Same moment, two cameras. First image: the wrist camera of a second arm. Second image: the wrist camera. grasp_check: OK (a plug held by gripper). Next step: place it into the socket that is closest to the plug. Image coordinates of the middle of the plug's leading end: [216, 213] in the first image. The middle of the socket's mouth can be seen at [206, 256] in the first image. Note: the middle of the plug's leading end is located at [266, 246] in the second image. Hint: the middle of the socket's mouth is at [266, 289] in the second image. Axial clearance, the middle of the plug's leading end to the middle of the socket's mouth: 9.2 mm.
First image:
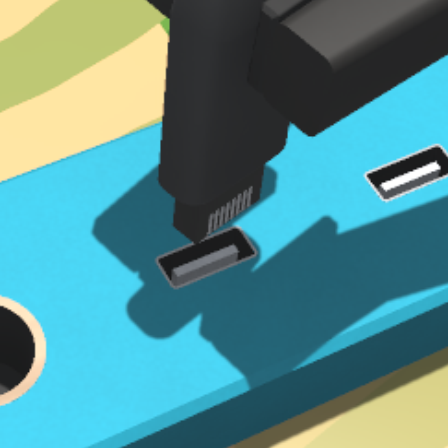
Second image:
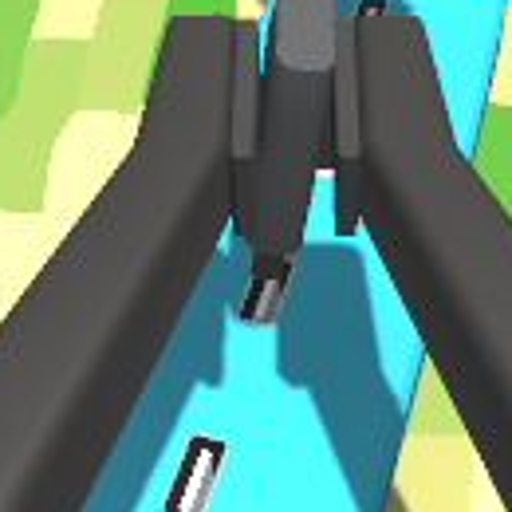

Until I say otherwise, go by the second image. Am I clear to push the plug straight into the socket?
Not yet. Swing the plug's top 6° to the left and 4° further from the camera, pivoting on its tip. Twist it 15° clockwise, as seen from its top. Then guide it straight in.

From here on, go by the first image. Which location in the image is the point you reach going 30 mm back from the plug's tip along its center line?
[239, 23]

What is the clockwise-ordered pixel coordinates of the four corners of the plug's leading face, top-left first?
[171, 227], [236, 182], [259, 200], [195, 245]

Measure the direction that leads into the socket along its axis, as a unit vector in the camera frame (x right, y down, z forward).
[-0.05, 0.57, 0.82]

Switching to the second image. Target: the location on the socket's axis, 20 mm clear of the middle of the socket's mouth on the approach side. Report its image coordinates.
[268, 188]

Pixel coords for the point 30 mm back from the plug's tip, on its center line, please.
[294, 86]

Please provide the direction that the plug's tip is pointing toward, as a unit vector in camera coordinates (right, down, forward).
[-0.11, 0.69, 0.71]

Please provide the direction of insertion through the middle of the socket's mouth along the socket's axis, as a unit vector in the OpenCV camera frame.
[-0.01, 0.74, 0.67]

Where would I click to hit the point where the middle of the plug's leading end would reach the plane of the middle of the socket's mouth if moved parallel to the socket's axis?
[266, 290]

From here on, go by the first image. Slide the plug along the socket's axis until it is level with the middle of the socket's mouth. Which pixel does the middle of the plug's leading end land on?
[208, 256]
